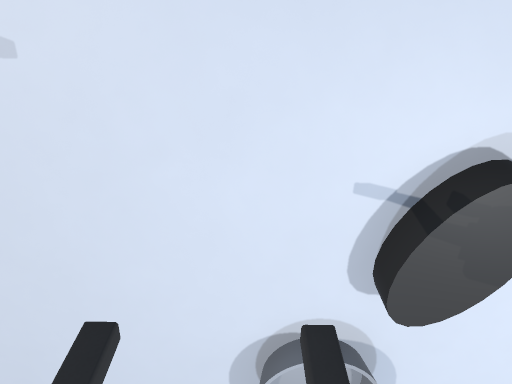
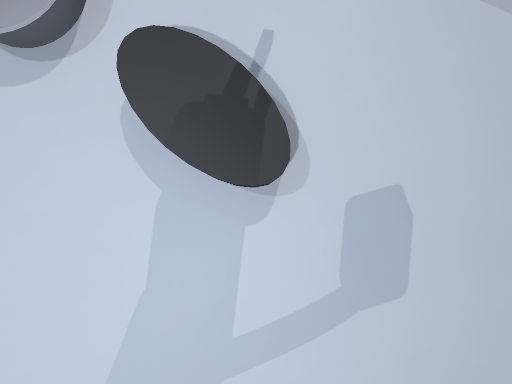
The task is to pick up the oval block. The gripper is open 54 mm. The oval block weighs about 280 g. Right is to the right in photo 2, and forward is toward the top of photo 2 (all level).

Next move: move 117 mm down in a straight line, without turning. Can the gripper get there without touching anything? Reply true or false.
true
